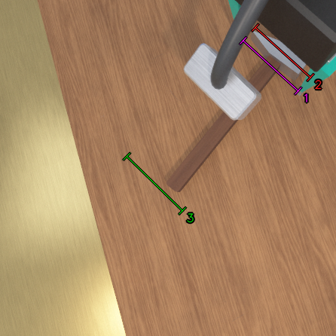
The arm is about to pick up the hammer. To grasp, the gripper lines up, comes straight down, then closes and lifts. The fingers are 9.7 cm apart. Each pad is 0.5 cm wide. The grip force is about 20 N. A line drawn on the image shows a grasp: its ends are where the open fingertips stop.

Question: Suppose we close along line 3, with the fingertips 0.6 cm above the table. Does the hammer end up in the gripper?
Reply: No.
